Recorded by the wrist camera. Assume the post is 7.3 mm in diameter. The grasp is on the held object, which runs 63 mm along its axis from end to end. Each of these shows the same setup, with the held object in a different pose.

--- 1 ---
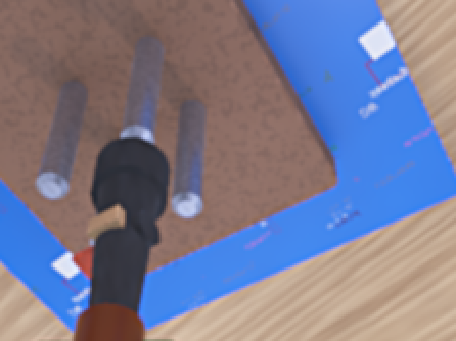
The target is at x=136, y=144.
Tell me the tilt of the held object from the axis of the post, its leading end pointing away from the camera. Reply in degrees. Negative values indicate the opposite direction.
0
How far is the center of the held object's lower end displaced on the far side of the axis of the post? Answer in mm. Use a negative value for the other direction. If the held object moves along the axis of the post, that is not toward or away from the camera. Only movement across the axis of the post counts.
0
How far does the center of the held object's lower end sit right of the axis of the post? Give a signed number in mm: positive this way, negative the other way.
0
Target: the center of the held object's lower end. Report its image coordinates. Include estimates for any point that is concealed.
x=133, y=168
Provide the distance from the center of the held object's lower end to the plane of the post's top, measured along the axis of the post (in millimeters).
9 mm

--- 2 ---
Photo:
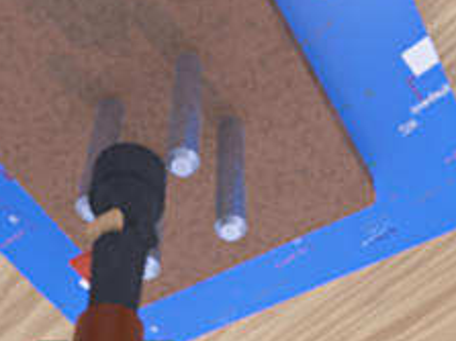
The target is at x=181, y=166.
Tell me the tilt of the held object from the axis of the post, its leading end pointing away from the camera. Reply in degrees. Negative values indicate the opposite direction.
2
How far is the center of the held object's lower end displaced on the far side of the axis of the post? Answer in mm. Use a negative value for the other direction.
3
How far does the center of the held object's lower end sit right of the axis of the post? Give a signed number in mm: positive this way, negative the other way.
-11
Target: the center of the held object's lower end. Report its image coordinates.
x=129, y=174
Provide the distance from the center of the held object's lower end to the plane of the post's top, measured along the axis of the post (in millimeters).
0 mm

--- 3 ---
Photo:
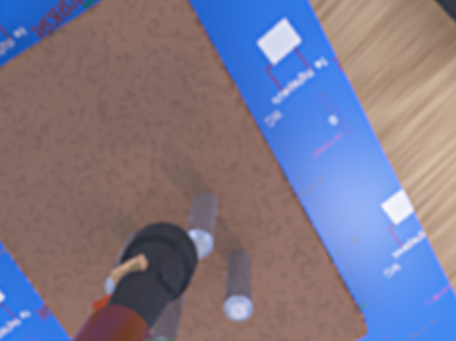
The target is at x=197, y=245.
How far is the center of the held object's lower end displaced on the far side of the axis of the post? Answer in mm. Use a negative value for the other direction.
-2
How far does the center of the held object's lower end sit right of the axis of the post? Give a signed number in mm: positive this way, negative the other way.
-7
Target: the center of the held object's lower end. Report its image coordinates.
x=164, y=255
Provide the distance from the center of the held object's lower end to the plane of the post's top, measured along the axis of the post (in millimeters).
21 mm

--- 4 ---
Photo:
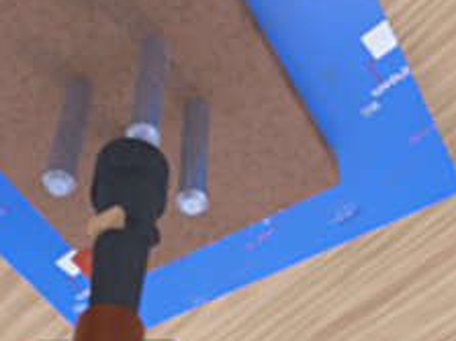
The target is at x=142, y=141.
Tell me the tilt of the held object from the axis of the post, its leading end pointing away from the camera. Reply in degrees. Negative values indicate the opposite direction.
0
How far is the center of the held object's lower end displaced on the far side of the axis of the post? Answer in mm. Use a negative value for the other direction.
-1
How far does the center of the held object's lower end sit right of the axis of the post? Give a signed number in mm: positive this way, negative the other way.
-1
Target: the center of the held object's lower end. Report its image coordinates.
x=132, y=168
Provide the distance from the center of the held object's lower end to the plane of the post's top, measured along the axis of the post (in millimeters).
11 mm

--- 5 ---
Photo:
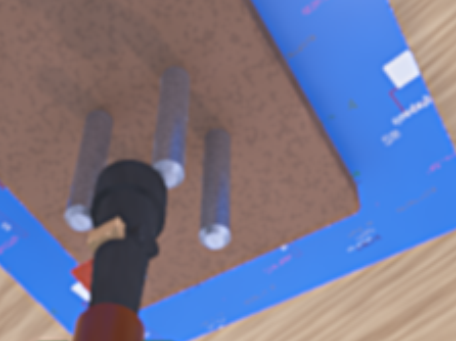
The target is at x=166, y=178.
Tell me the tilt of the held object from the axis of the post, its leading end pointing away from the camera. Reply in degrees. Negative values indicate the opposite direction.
6
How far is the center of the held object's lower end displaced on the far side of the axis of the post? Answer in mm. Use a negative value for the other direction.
2
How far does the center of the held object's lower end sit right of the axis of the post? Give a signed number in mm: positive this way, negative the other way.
-7
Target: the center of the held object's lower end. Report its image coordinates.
x=131, y=191
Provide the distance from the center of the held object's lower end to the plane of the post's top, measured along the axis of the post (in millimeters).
4 mm

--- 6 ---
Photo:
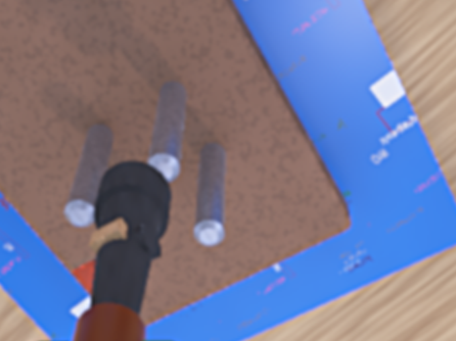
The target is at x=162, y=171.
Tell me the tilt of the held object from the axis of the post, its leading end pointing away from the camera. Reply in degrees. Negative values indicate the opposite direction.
0
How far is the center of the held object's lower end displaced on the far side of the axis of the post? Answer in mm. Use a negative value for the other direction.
-1
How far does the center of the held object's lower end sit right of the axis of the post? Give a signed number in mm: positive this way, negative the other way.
-5
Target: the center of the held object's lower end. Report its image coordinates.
x=135, y=192
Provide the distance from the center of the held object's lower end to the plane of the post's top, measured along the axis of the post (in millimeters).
12 mm

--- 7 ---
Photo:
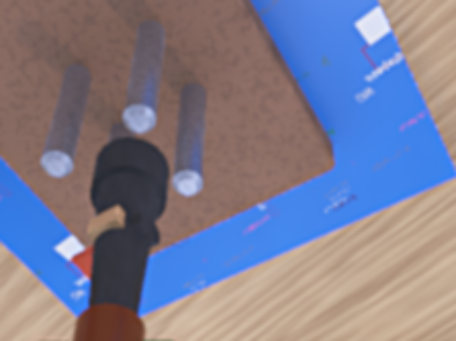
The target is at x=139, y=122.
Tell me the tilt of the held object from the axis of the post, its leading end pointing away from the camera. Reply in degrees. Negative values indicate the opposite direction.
0
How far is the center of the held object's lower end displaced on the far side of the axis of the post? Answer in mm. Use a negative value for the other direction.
0
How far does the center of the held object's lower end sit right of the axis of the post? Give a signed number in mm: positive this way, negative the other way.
0
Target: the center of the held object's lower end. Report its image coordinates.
x=132, y=168
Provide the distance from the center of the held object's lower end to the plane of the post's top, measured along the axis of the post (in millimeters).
18 mm
